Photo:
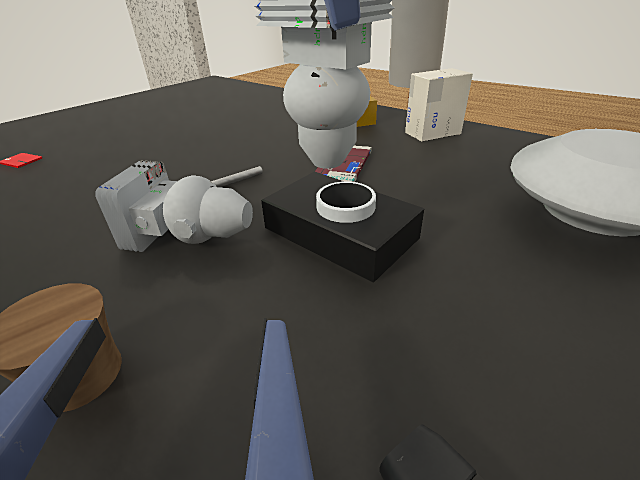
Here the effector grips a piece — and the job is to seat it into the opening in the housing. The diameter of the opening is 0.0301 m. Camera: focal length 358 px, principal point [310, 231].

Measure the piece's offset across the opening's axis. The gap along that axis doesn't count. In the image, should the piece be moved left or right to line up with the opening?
Right
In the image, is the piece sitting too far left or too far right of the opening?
Left
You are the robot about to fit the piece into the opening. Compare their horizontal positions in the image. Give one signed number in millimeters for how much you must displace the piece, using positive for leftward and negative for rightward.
-9.8 mm
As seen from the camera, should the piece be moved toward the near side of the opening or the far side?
far
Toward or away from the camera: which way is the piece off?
Toward the camera
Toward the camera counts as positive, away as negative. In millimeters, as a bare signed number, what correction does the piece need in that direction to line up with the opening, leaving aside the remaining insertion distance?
-5.4
